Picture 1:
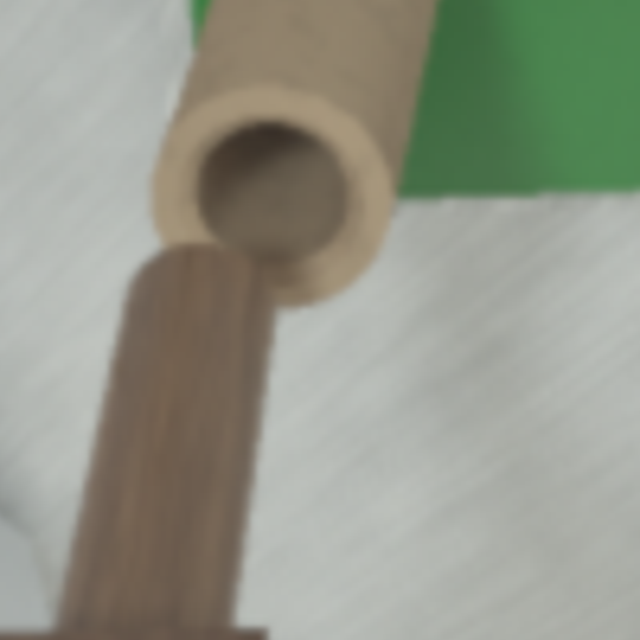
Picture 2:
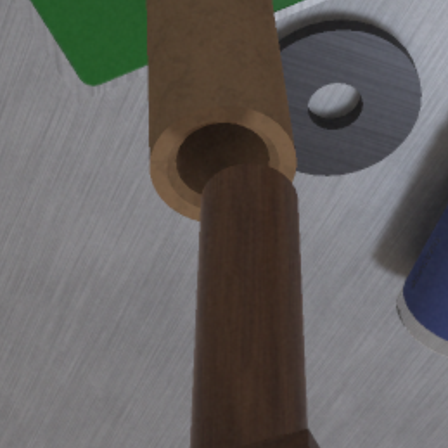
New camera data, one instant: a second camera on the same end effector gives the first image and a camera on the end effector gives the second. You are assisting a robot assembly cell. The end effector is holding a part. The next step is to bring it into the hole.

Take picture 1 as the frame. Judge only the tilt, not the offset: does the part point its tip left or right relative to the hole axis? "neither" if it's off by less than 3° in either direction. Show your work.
Tip at (201, 302)
30 mm back along its center line: (162, 525)
If it were straight, that would be at (137, 516)
The difference has a component of 26.2 px right
At about 12.8 px/mm, that's 26.2 / 12.8 = 2.0 mm
Its back end leans asin(2.0 / 30) = 4° that way, so its tip points left
Answer: left

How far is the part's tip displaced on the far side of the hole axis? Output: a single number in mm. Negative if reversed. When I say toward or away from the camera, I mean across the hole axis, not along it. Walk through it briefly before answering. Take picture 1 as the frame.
Picture 1: tip at (201, 302), hole at (269, 204)
Picture 2: tip at (249, 196), hole at (223, 167)
Let g be the gap along the axis, d the offset away from picture 1's camera, and s the offset to the right in picture 1
s ≈ -3.3 mm
In picture 1 it looks 9.1 mm out along the axis: 0.51 g + 0.86 d + 0.01 s = 9.1
In picture 2 it looks 4.2 mm out along the axis: 0.61 g - 0.79 d + 0.01 s = 4.2
Solving: g = 11.7 mm, d = 3.7 mm
Answer: 3.7

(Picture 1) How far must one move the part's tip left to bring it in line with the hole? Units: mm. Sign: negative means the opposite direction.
-3.3

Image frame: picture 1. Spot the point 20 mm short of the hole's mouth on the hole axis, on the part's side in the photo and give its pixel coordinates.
(233, 331)

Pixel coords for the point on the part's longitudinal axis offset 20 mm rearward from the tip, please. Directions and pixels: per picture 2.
(249, 295)

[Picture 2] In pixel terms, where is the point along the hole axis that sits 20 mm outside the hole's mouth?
(231, 258)

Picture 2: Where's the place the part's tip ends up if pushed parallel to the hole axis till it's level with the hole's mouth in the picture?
(244, 145)

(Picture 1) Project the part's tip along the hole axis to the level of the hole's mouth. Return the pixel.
(223, 230)

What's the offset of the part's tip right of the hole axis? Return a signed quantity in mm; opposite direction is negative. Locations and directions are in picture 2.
3.3

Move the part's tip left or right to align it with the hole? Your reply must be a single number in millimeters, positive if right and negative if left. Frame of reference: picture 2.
-3.3
